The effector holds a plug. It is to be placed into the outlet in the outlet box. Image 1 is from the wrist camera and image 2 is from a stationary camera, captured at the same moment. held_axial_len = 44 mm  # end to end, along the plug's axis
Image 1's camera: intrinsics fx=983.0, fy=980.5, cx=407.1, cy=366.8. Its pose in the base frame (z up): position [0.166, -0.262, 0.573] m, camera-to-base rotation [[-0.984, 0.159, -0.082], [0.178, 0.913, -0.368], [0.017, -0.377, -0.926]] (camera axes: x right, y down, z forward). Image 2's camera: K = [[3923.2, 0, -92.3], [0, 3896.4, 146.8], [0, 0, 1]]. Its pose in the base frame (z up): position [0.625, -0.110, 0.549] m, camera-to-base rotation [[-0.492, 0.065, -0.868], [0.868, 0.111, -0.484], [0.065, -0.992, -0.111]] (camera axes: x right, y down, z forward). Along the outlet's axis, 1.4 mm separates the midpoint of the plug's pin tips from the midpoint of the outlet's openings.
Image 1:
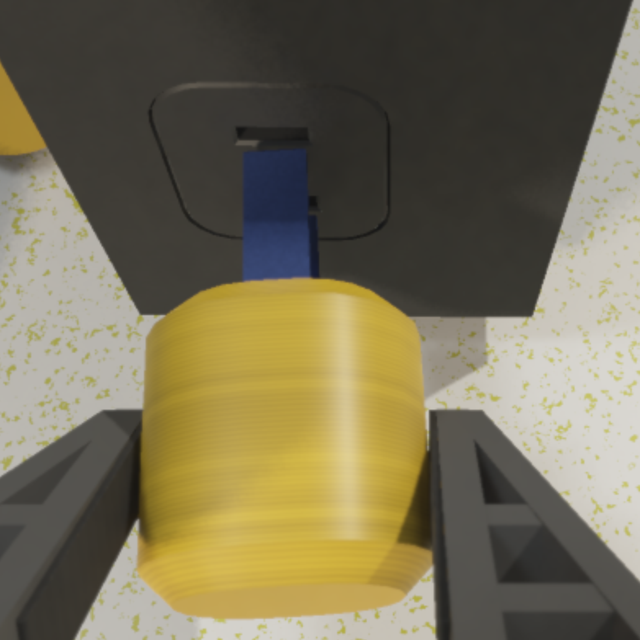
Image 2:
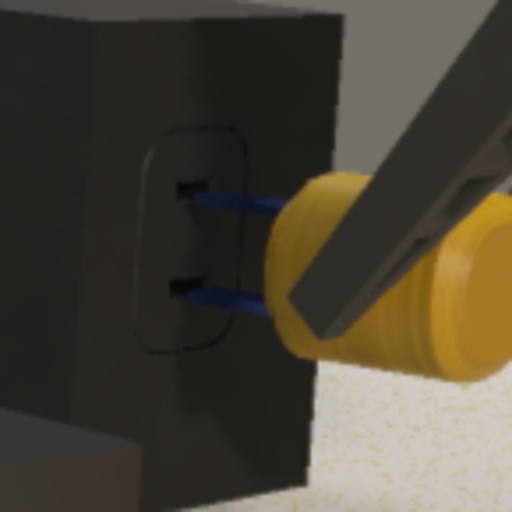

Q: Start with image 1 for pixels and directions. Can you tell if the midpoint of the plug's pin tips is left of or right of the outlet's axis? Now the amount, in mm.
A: Right, 0.5 mm
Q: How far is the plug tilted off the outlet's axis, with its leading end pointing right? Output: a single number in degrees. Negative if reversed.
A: -4
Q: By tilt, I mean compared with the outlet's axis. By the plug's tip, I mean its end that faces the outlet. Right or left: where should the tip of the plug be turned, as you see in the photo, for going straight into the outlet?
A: right
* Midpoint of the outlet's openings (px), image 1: [278, 171]
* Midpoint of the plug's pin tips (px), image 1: [282, 186]
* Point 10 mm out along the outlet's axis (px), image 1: [274, 254]
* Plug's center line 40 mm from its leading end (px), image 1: [289, 559]
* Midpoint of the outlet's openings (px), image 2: [191, 239]
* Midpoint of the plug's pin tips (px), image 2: [201, 245]
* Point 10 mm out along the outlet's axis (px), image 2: [254, 250]
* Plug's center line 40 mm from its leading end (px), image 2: [477, 287]
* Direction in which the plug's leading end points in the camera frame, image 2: [-0.81, -0.12, 0.58]
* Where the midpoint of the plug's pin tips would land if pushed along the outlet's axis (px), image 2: [192, 244]
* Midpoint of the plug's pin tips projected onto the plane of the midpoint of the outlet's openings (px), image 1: [283, 175]
